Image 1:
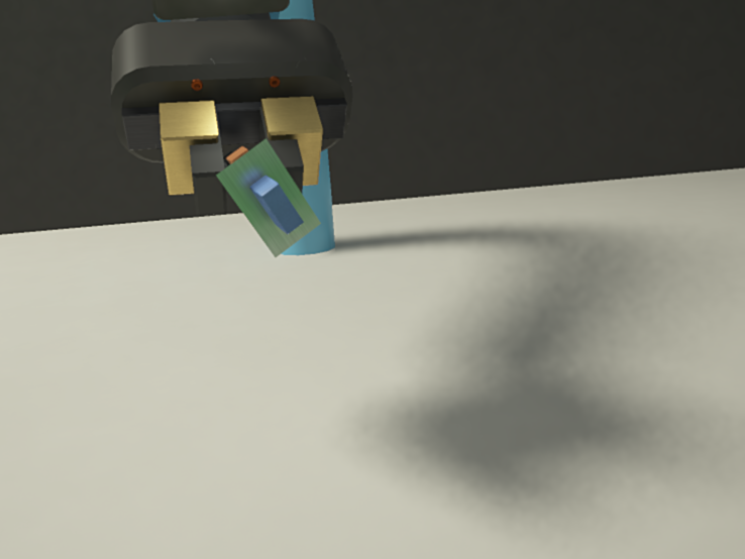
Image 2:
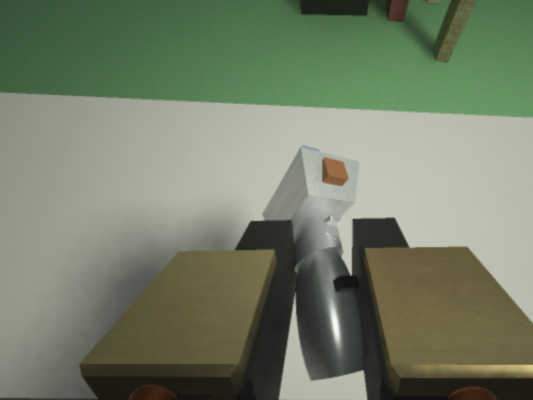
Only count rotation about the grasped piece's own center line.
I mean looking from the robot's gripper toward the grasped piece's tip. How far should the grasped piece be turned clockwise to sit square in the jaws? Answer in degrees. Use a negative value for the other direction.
-31
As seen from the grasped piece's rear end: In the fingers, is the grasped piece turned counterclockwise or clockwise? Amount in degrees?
31 degrees clockwise
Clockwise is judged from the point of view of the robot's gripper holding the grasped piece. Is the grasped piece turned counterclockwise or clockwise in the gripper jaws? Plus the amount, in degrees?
31 degrees clockwise
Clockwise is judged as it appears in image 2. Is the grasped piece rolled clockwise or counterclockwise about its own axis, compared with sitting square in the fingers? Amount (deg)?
31 degrees clockwise
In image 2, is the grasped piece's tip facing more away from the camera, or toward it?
Away
